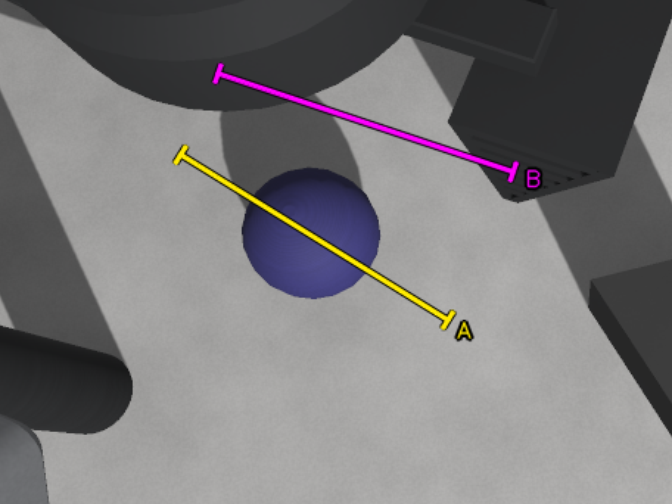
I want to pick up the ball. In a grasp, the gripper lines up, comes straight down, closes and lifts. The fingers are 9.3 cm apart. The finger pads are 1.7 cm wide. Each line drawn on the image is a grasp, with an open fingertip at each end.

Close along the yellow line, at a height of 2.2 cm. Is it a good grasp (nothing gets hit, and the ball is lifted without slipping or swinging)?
Yes
